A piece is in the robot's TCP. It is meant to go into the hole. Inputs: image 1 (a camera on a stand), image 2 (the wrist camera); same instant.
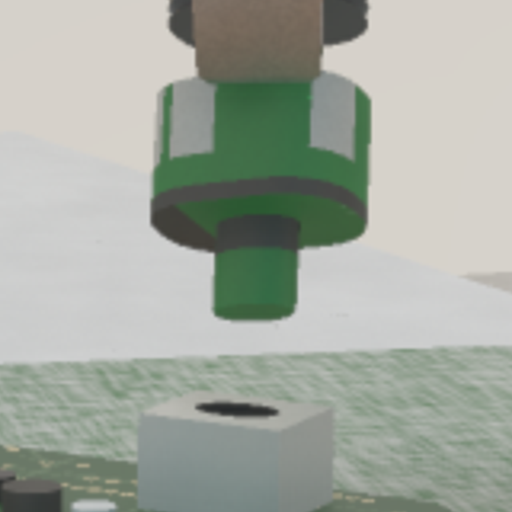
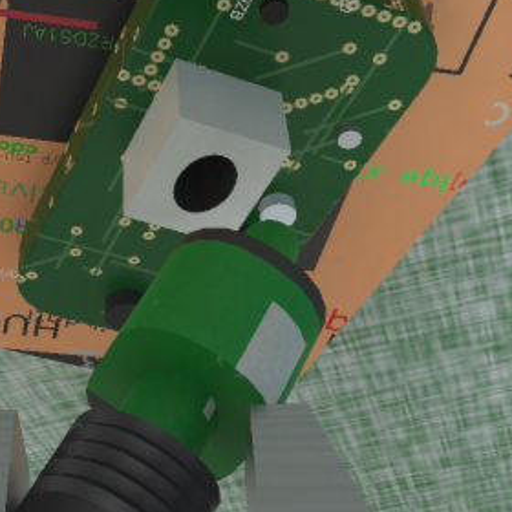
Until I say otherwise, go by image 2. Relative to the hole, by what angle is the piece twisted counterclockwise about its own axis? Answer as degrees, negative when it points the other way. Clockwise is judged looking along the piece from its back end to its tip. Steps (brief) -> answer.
Across its tip, its midline runs from (246, 231) to (292, 261)
Matched to the hole, that would run from (246, 230) to (292, 262)
So it's rolled about 2° counterclockwise
Answer: 2
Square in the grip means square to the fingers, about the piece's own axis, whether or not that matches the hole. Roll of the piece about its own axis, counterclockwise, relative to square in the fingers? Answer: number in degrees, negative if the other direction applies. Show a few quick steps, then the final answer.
Across its tip, its midline runs from (246, 231) to (292, 261)
Square in the fingers, that would run from (243, 237) to (295, 255)
So it's rolled about 23° clockwise
Answer: -23
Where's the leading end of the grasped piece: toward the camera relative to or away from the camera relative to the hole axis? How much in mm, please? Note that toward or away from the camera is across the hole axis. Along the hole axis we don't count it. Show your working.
Image 2: tip at (269, 246), hole at (205, 184)
Image 1: tip at (253, 313), hole at (237, 409)
Let g be the gap along the axis, d the offset away from image 2's camera, and s the offset to the right in image 2
s ≈ 7.7 mm
In image 2 it looks 8.6 mm out along the axis: 0.7 g + 0.72 d - 0.03 s = 8.6
In image 1 it looks 12.1 mm out along the axis: 0.98 g - 0.01 d - 0.21 s = 12.1
Solving: g = 14.0 mm, d = -1.3 mm
Answer: 1.3 mm toward
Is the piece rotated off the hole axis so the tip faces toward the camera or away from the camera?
away
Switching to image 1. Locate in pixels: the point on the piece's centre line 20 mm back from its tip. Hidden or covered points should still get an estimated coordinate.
(261, 161)
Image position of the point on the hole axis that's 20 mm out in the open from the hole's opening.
(240, 254)
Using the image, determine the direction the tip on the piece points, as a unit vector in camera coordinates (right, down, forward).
[-0.04, 0.98, -0.21]
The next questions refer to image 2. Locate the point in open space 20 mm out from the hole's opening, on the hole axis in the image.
(214, 294)
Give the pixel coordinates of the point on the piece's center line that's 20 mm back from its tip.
(203, 358)
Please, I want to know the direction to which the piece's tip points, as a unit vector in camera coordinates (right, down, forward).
[0.45, -0.62, 0.64]
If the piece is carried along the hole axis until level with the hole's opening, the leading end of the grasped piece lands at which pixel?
(259, 171)
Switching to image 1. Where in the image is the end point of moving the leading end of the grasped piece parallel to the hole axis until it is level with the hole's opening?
(252, 422)
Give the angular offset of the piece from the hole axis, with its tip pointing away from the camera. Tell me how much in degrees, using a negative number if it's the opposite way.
-28
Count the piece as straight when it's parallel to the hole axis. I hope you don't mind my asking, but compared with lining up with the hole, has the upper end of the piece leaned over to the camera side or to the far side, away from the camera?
Far side
